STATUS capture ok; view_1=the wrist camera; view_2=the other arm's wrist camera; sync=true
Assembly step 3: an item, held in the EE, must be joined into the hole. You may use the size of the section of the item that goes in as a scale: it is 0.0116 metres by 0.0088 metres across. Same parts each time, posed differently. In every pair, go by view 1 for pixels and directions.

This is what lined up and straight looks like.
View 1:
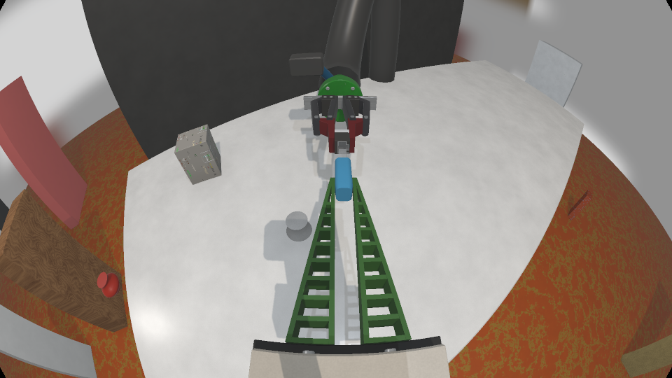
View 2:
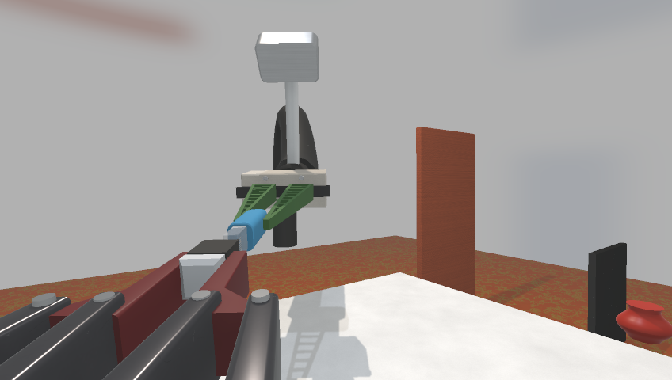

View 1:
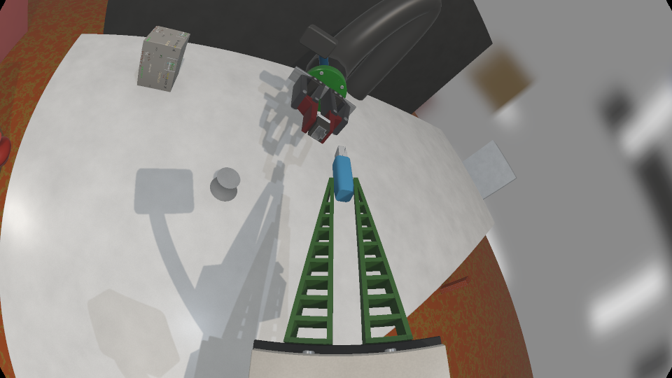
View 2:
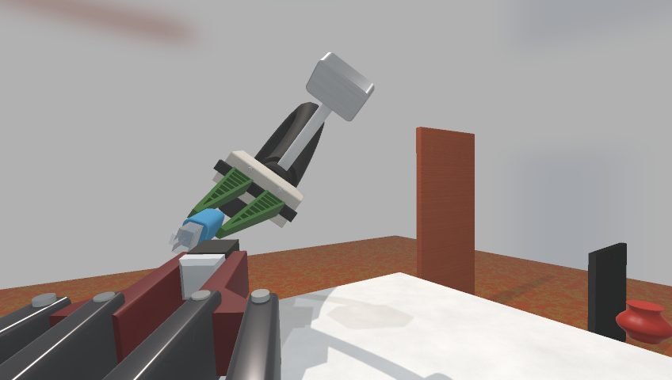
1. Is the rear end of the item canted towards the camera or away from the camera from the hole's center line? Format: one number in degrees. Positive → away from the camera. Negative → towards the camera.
5
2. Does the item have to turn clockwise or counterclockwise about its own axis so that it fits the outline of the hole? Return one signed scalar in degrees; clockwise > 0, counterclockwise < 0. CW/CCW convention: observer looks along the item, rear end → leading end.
21
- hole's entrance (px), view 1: (318,133)
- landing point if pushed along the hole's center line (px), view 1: (339,143)

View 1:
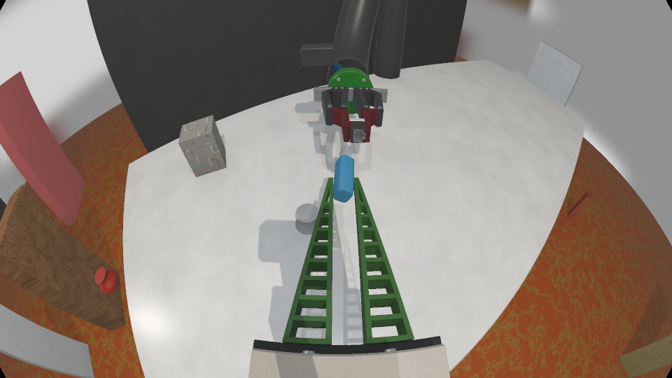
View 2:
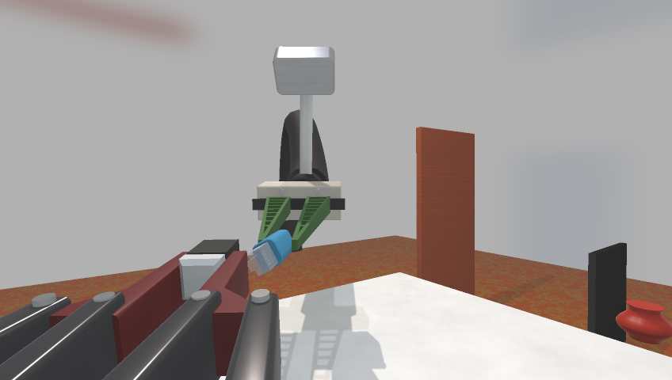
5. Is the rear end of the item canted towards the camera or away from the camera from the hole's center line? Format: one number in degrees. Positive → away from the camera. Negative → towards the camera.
6
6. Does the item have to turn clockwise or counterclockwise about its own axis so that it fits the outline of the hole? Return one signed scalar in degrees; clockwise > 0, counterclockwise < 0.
-27
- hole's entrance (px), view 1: (358,136)
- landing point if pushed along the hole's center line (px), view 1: (345,143)
